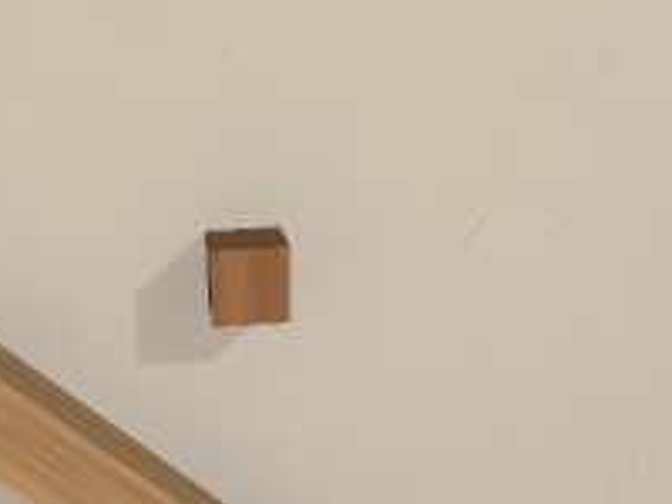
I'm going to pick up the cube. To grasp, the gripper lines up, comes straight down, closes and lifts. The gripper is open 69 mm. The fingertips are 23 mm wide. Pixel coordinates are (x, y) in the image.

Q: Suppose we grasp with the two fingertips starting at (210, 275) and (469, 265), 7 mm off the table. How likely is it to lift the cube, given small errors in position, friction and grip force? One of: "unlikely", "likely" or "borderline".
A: borderline
